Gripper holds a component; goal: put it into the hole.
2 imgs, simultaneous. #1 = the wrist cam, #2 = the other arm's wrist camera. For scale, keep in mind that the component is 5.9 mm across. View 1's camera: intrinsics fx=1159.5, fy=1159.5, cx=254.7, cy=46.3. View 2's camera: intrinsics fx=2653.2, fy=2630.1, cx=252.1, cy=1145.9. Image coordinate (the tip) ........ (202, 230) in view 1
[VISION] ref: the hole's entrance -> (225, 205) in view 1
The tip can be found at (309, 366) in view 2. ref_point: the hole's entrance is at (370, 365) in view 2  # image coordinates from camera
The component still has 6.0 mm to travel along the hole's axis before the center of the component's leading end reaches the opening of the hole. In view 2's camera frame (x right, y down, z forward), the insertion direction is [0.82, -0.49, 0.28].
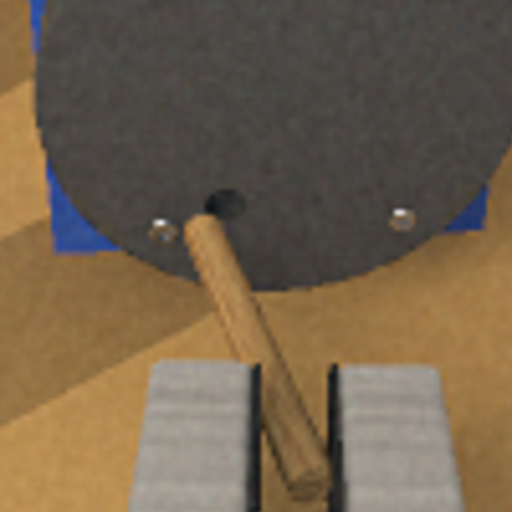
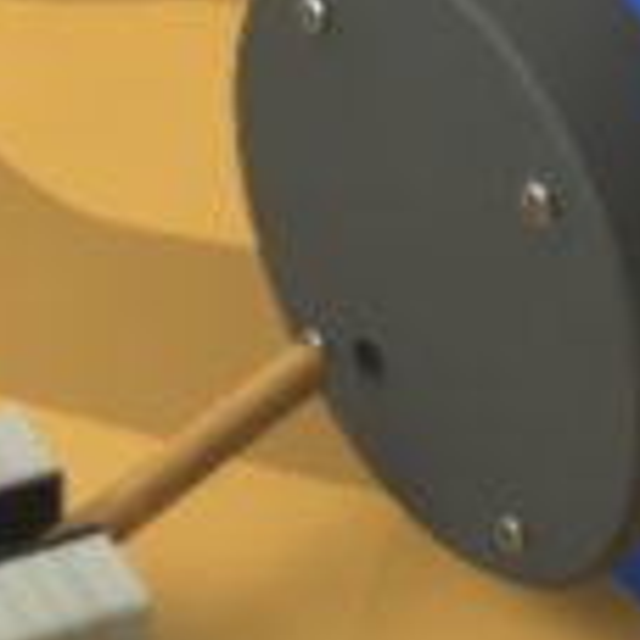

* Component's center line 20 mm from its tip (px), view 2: (189, 458)
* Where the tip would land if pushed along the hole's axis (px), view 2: (351, 345)

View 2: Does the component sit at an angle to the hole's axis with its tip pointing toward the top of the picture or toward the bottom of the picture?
Up

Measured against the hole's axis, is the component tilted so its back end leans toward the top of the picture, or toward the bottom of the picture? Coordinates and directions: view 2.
Down
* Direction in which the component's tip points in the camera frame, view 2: [0.69, -0.63, 0.36]

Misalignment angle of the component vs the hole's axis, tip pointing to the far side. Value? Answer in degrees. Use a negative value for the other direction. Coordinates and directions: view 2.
8
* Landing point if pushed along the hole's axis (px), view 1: (200, 206)
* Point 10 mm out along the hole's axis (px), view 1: (230, 246)
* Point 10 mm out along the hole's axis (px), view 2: (300, 400)

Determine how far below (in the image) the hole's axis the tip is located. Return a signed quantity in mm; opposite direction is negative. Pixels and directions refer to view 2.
-2.9

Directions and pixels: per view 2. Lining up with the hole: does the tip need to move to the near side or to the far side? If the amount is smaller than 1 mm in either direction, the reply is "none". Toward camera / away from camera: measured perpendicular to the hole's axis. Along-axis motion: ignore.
Near side

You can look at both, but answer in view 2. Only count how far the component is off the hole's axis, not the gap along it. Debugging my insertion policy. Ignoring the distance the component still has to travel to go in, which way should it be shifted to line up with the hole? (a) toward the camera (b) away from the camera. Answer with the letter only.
a
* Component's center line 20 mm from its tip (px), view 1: (240, 318)
